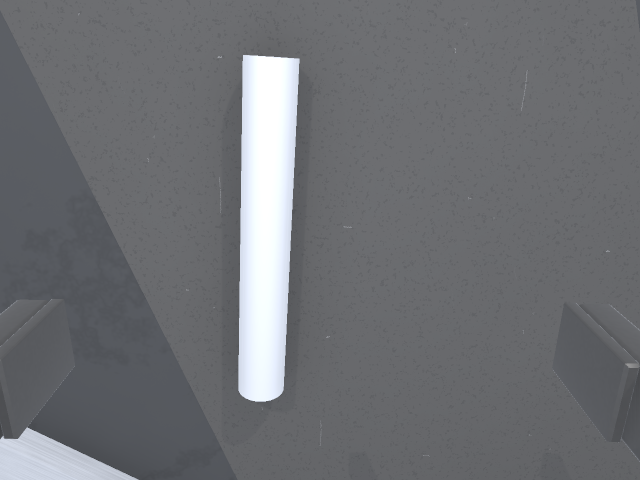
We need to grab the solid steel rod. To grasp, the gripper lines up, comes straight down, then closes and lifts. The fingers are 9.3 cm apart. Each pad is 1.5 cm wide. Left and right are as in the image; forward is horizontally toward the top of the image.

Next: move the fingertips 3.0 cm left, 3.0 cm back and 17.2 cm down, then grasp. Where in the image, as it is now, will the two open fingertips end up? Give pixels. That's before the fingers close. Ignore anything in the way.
(169, 218) and (348, 220)

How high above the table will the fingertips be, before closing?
1.0 cm

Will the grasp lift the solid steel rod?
Yes

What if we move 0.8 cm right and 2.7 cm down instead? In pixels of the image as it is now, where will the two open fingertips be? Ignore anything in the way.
(155, 275) and (542, 278)

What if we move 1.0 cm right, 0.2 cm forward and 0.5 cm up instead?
(111, 337) and (622, 341)
